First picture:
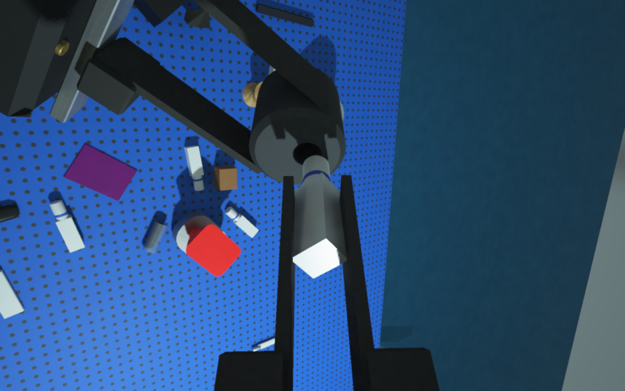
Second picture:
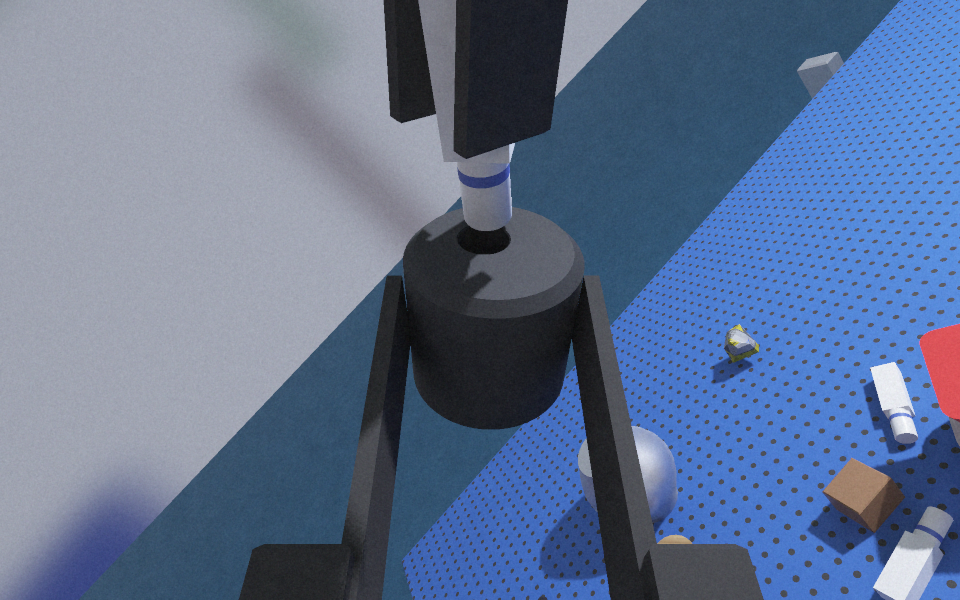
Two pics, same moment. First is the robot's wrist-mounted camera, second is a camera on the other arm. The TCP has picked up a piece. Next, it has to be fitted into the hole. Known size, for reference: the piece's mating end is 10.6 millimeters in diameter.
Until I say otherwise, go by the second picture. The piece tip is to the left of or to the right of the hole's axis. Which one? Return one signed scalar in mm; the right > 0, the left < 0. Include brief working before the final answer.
Tip at (488, 216), hole at (483, 238)
Gap along the axis ≈ 2.2 mm
Pushed straight in, it lands at (487, 224)
Its miss has a component of 3.7 px to the right
Scale that way ≈ 4.57 px/mm
Offset = 3.7 / 4.57 = 0.8 mm
So: 0.8
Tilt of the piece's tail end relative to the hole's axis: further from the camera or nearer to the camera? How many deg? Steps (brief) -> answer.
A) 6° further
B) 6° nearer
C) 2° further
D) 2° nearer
If it were straight, the piece would be seen about 58° from end-on
It's seen about 52° from end-on
Its tail end leans 58 - 52 = 6° nearer to the camera, so its tip points further from the camera
So: B
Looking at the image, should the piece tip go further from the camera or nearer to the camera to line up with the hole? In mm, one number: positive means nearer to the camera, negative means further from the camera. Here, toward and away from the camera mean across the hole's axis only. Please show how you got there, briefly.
The second picture: tip at (488, 216), hole at (483, 238)
The first picture: tip at (315, 166), hole at (307, 154)
Let g be the gap along the axis, d the offset away from the second picture's camera, and s the offset to the right in the second picture
s ≈ 0.8 mm
In the second picture it looks 4.9 mm out along the axis: 0.82 g + 0.57 d = 4.9
In the first picture it looks 3.4 mm across the axis (right is positive): 0.74 d - 0.68 s = 3.4
Solving: g = 2.3 mm, d = 5.3 mm
So: 5.3
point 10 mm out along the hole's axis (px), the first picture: (307, 171)
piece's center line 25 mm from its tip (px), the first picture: (317, 204)
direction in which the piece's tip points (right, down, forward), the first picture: [-0.01, -0.60, 0.80]
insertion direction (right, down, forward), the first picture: [-0.02, -0.71, 0.70]
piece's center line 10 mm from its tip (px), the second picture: (484, 177)
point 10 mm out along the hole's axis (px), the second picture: (484, 197)
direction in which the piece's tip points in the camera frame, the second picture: [0.09, 0.68, 0.73]
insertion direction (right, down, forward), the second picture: [-0.02, 0.75, 0.66]
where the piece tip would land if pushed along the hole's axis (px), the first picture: (315, 162)
